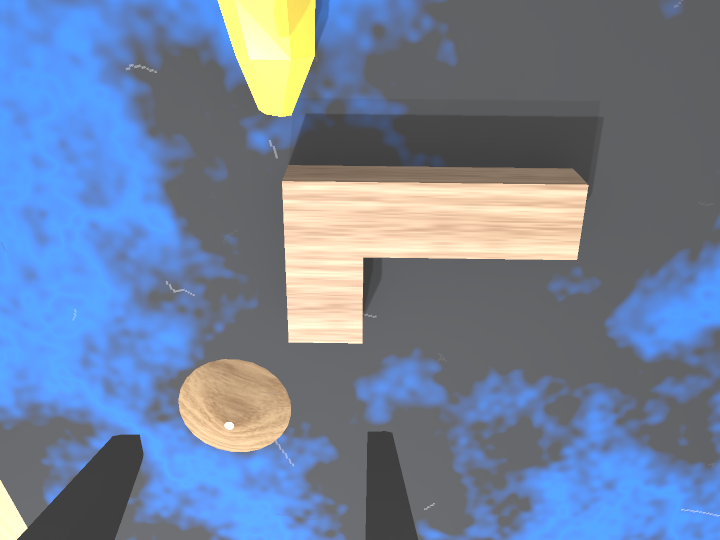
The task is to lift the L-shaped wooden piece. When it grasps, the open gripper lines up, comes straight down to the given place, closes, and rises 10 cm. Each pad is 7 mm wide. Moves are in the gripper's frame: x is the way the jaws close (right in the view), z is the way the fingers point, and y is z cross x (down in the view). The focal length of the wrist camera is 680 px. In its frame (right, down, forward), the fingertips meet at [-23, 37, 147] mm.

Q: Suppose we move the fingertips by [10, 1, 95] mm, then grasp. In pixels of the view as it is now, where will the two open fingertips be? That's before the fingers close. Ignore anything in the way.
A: [255, 268] and [397, 265]

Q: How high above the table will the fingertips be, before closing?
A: 6 mm

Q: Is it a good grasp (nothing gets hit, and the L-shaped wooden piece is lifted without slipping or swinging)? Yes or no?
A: Yes

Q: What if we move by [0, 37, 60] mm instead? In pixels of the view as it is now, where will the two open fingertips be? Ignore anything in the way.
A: [218, 415] and [371, 413]

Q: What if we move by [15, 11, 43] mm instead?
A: [246, 375] and [421, 372]

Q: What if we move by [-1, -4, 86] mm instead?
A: [217, 265] and [365, 262]

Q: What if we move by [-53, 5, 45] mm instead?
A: [6, 356] and [178, 353]

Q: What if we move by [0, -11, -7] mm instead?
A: [122, 420] and [366, 416]

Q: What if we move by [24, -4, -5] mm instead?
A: [247, 441] and [485, 438]

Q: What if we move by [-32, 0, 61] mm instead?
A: [99, 313] and [262, 310]

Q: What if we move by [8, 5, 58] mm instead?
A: [232, 330] and [397, 327]
